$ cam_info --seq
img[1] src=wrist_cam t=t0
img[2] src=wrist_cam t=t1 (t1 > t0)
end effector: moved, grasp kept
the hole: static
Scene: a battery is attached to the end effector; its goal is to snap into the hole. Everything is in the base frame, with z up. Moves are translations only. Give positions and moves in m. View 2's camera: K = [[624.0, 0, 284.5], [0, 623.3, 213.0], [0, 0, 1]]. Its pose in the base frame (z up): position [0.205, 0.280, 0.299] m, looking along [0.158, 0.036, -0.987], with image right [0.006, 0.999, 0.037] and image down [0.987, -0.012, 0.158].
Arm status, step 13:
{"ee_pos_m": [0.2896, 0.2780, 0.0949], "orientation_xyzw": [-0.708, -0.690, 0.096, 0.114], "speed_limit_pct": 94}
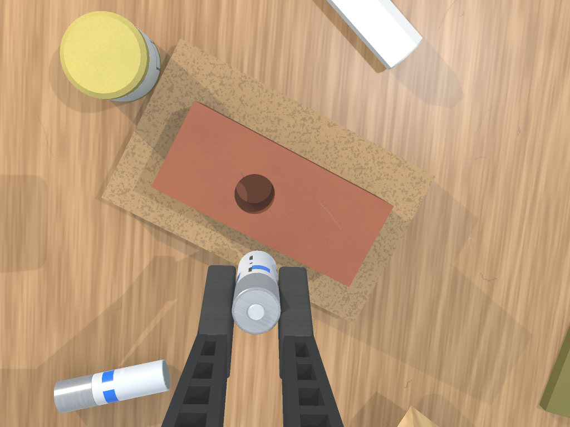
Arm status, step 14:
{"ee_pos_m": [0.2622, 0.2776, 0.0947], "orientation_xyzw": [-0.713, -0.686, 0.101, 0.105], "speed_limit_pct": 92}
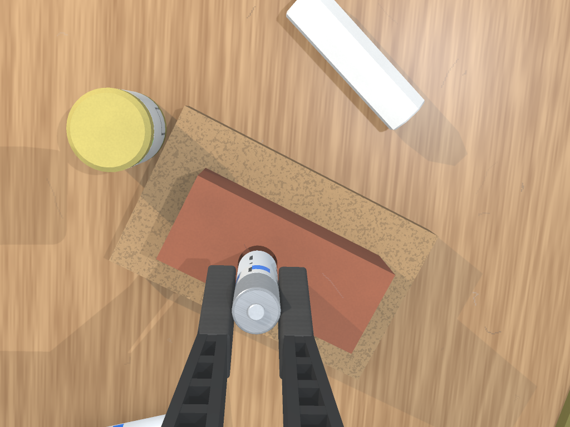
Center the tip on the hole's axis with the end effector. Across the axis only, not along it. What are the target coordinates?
[0.2622, 0.2776, 0.0947]
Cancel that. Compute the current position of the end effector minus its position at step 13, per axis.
[-0.0274, -0.0004, -0.0002]
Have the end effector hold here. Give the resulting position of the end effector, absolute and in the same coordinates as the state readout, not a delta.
[0.2622, 0.2776, 0.0947]
